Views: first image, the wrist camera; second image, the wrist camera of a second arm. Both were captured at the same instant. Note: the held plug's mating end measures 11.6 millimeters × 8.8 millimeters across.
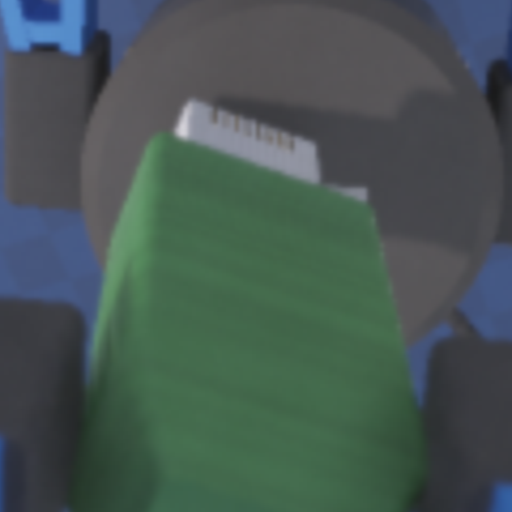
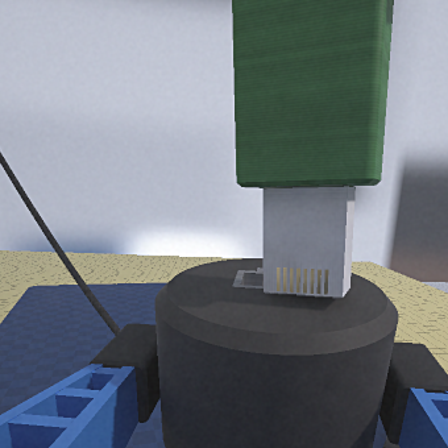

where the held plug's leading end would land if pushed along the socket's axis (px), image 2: (306, 297)
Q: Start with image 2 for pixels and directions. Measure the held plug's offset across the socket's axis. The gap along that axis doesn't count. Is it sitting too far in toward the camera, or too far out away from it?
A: Too far in toward the camera
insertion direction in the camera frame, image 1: [0.10, -0.34, 0.93]
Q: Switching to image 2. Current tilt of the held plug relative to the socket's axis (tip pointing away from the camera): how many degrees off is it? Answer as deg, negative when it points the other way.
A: -7
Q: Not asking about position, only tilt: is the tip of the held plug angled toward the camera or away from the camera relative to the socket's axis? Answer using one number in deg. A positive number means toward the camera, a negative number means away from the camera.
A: 7
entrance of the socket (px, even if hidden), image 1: (283, 230)
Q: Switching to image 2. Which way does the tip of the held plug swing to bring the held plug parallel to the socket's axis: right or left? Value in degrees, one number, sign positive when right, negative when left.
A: -4
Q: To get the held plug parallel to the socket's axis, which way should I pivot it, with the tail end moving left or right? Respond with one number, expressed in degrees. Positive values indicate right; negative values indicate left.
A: 4
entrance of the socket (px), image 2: (277, 280)
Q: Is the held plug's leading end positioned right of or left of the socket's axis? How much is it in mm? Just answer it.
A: right, 5 mm
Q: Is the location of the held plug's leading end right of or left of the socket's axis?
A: right
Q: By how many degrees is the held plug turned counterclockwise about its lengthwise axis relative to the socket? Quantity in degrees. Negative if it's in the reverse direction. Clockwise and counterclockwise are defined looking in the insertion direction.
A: -17
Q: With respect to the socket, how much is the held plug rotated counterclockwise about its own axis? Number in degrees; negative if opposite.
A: -17
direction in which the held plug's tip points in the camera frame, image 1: [0.04, -0.46, 0.89]
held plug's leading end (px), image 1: (238, 153)
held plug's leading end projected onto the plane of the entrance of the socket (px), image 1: (238, 150)
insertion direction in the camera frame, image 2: [-0.04, 0.92, 0.40]
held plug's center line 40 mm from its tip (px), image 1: (245, 408)
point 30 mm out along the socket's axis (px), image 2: (291, 74)
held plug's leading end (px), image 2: (307, 291)
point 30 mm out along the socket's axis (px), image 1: (277, 371)
